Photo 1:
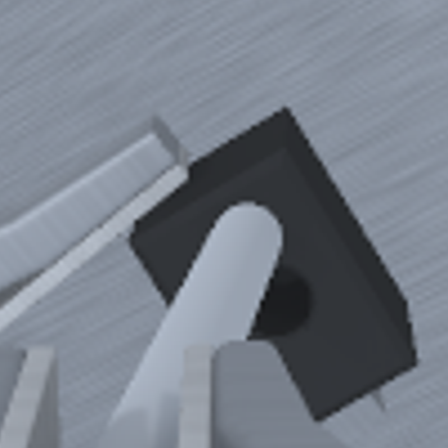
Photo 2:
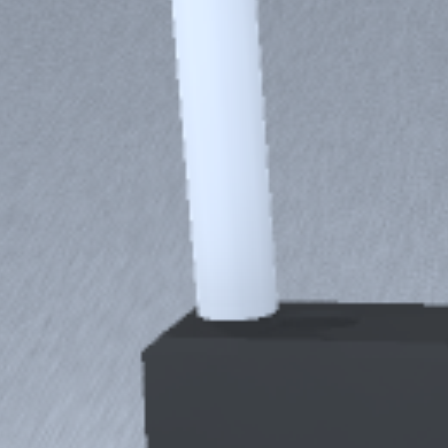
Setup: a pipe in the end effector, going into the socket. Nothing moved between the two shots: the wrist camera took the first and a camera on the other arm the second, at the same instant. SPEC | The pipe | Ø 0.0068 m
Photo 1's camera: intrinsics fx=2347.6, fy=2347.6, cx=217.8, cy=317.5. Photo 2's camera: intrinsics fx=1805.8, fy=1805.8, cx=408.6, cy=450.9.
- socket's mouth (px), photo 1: (276, 303)
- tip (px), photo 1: (247, 238)
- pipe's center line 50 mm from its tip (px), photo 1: (187, 370)
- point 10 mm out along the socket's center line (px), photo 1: (274, 327)
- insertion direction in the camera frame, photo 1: [0.04, -0.23, 0.97]
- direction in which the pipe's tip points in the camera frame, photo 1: [0.11, -0.24, 0.97]
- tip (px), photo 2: (238, 310)
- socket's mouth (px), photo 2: (317, 319)
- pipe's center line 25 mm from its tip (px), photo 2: (214, 11)
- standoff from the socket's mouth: 0.4 mm
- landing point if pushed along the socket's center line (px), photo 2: (238, 315)
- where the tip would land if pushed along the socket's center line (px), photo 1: (247, 237)
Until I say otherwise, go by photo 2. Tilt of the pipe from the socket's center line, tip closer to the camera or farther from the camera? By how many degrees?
farther, 3°
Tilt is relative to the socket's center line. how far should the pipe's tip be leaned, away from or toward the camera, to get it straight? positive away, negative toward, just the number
-3°
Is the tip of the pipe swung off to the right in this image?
Yes.
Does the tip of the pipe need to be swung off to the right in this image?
No.
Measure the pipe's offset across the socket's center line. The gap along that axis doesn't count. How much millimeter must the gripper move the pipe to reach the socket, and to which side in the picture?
6.7 mm to the right
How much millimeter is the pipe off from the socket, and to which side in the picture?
6.7 mm to the left
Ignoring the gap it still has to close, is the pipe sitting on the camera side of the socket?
No
